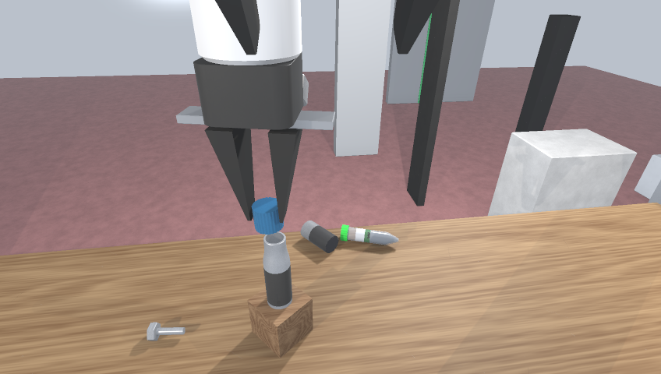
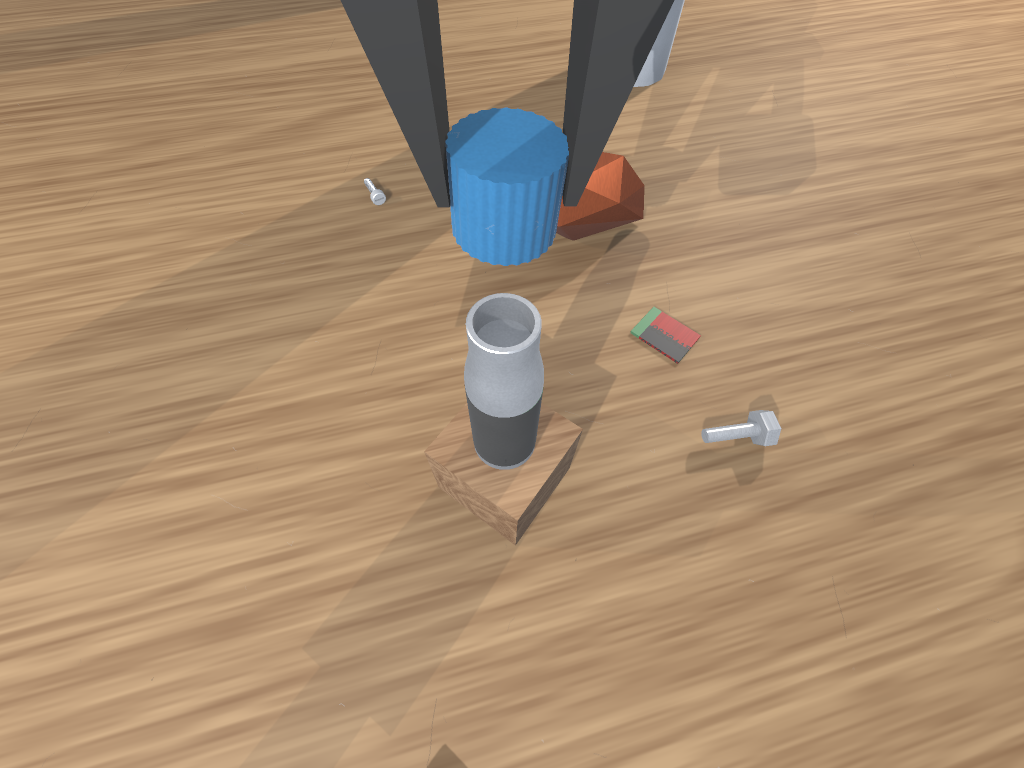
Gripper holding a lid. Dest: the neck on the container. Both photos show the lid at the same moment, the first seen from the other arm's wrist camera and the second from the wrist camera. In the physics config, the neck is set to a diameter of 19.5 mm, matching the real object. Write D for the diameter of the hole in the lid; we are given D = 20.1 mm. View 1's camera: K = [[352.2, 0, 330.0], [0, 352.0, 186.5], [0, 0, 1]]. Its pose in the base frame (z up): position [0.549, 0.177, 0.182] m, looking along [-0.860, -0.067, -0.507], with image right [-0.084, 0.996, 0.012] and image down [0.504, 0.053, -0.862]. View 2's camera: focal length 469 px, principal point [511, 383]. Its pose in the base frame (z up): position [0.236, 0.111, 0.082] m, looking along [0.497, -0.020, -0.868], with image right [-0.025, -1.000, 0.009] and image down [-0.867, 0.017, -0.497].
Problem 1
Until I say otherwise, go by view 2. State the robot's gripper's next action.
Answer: Swing the lid's top 2.3° left, pivoting on its lower end. Shift the lid 11 mm closer to the camera. Then guide it straight on.
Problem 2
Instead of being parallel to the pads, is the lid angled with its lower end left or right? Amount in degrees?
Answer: Left, 2.3°
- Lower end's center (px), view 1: [269, 225]
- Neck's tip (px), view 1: [274, 237]
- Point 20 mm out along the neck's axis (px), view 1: [272, 219]
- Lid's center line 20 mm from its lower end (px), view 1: [266, 205]
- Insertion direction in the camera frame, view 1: [-0.01, 0.86, 0.51]
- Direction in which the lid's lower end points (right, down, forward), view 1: [0.03, 0.86, 0.50]
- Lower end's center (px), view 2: [504, 227]
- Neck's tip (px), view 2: [503, 321]
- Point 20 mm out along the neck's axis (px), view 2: [503, 265]
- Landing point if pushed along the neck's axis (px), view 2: [504, 289]
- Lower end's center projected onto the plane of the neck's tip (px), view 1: [271, 245]
